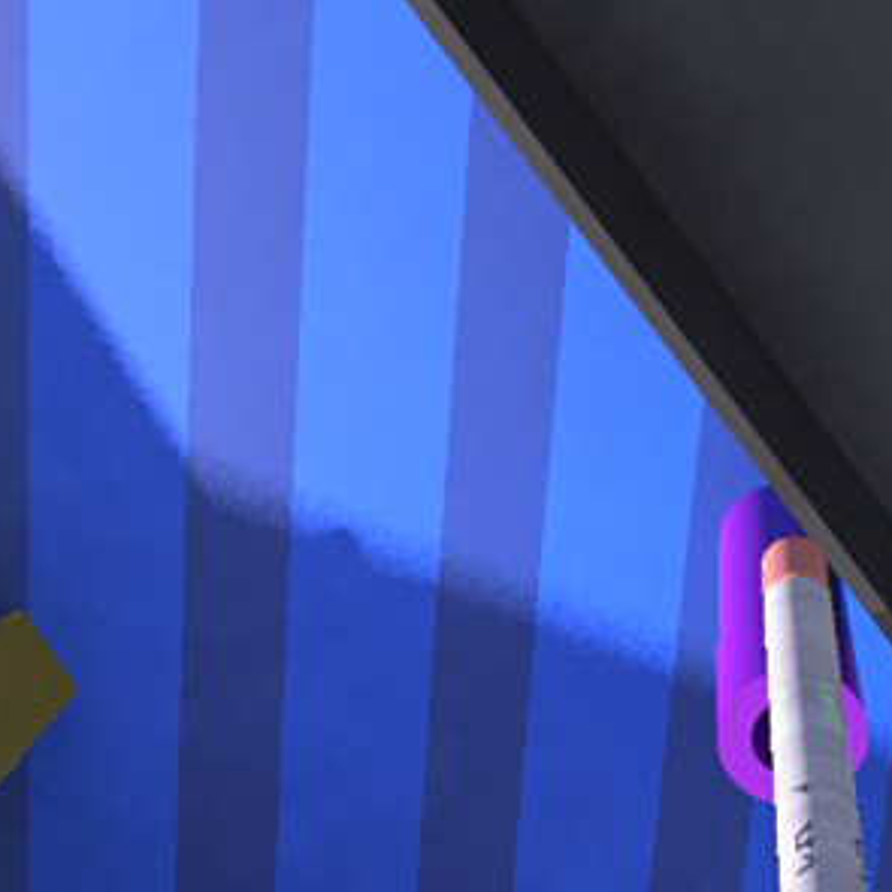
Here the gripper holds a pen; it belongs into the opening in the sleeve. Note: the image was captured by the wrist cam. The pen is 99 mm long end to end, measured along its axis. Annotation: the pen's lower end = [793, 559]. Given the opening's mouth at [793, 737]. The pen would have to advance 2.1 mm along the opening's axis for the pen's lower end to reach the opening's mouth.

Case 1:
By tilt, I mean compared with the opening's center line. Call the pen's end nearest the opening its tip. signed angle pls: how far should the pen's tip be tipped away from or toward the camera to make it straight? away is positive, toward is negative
+8°
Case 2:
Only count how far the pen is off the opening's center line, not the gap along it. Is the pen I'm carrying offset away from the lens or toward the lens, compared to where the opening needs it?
It's offset toward the lens.
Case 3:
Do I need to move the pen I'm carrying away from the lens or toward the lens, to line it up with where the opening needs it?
I need to move it away from the lens.
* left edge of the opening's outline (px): [750, 741]
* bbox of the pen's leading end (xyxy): [770, 539, 816, 578]
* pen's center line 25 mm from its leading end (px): [805, 686]
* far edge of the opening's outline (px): [796, 775]
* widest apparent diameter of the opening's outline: 86 px
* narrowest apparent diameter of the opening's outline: 76 px
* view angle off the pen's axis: 31°
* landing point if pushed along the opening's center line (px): [793, 552]
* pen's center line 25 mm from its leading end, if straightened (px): [803, 656]
